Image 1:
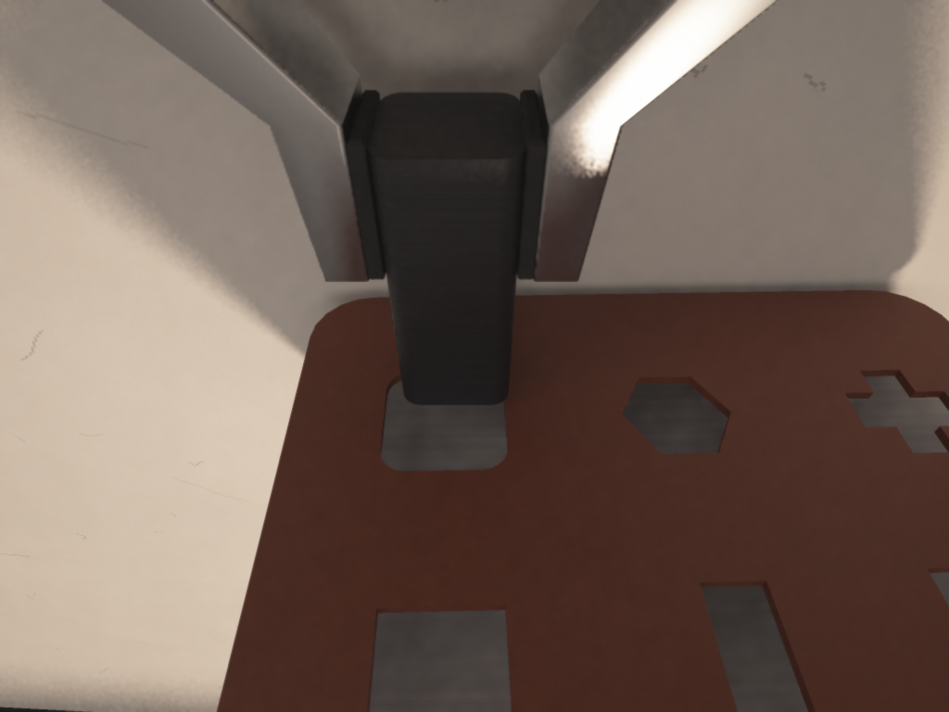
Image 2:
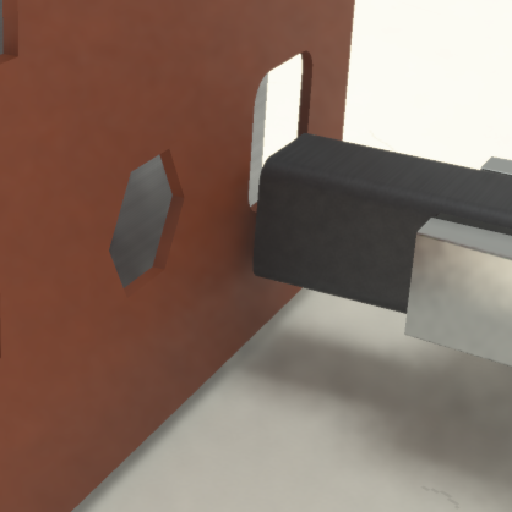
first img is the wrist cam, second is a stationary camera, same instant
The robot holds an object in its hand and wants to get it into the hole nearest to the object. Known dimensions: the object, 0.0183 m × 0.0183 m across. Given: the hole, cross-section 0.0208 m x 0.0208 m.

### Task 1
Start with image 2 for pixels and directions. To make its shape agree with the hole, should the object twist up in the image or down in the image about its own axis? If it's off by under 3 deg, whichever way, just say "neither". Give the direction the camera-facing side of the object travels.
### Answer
neither

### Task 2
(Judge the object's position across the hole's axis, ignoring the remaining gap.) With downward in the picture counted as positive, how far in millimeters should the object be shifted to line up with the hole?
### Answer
-10.4 mm

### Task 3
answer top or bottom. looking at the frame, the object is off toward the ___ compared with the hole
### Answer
bottom

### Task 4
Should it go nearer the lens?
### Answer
Yes
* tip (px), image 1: (456, 364)
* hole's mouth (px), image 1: (444, 417)
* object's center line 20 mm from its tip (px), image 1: (453, 278)
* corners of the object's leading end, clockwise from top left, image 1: (410, 329), (505, 329), (509, 404), (401, 404)
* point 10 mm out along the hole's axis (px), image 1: (442, 379)
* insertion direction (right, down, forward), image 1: [0.00, 0.68, 0.73]
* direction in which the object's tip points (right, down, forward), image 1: [0.00, 0.68, 0.73]
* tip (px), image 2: (281, 203)
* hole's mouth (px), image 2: (281, 130)
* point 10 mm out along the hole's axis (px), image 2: (345, 144)
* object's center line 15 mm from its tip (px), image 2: (378, 225)
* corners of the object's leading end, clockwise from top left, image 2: (260, 162), (311, 128), (300, 240), (251, 282)
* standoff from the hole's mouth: 0.0017 m
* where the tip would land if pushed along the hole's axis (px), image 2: (270, 201)
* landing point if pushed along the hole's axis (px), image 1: (457, 371)
